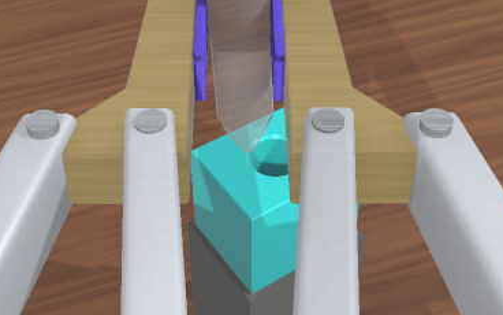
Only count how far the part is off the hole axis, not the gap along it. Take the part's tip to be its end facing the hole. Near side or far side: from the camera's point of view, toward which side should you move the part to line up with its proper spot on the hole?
Far side
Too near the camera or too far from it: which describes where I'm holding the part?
Too near the camera.
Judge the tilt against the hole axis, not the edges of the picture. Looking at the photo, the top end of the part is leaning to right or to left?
left
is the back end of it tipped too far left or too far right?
left
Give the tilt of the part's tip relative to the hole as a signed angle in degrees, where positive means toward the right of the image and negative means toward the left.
+2.1°
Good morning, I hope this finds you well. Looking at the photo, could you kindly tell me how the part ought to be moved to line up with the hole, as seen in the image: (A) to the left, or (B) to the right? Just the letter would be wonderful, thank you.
B
